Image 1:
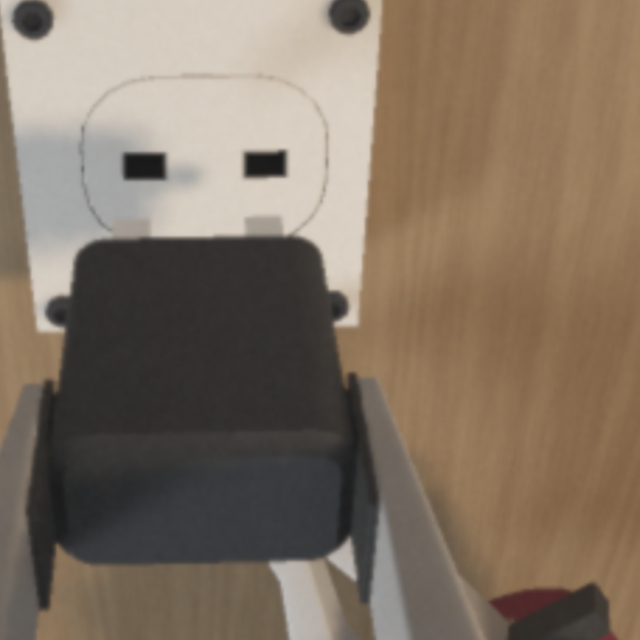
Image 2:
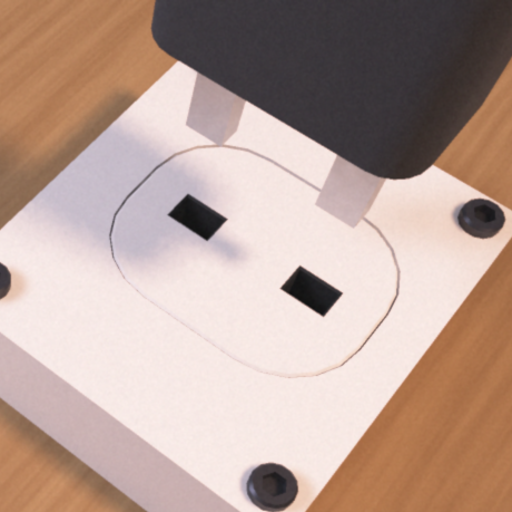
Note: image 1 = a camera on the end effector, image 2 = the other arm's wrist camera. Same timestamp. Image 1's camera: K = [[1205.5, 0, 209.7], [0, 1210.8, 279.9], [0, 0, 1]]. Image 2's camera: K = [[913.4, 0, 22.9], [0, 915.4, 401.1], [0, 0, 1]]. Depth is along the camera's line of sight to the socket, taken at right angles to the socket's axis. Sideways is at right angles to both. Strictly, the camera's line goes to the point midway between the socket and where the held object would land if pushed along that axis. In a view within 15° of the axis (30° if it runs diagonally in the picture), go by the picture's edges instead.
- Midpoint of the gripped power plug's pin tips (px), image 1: (197, 225)
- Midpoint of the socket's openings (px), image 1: (204, 165)
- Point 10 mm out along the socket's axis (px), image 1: (205, 194)
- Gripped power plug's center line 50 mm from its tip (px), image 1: (201, 427)
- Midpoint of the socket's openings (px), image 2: (253, 253)
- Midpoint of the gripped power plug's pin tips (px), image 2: (274, 169)
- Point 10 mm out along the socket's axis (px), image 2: (268, 214)
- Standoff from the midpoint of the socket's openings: 19 mm
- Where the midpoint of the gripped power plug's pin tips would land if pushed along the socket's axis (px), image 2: (244, 249)
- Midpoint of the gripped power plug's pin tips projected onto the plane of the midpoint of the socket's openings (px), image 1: (196, 167)

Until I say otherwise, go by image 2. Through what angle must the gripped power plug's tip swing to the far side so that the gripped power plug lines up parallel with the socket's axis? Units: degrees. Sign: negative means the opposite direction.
0.0

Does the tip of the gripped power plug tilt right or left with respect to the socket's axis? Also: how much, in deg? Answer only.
0.0°

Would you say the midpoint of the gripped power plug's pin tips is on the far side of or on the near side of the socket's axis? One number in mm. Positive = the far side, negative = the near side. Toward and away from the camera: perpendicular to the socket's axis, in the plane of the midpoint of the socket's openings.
0
